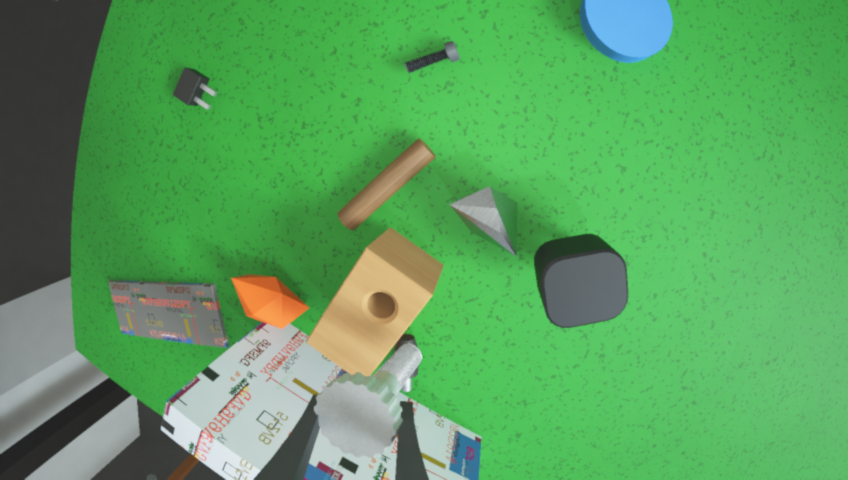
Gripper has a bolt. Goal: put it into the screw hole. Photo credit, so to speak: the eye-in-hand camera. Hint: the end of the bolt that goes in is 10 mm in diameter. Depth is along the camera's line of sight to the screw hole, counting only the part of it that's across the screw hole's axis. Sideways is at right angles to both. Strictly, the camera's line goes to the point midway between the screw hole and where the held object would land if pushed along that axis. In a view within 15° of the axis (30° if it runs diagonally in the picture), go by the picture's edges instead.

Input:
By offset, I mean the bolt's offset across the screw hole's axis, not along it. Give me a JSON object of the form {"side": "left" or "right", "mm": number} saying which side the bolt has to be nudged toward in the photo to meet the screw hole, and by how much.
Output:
{"side": "left", "mm": 19}

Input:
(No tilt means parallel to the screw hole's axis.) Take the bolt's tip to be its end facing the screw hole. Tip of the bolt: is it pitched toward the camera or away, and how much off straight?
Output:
Away, 5°

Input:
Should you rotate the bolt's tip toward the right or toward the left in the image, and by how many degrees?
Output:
Toward the left, 9°

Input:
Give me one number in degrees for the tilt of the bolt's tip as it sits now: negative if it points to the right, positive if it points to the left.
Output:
-9°

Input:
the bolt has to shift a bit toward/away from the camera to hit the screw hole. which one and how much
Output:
toward, 9 mm

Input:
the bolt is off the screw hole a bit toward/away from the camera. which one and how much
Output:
away, 9 mm
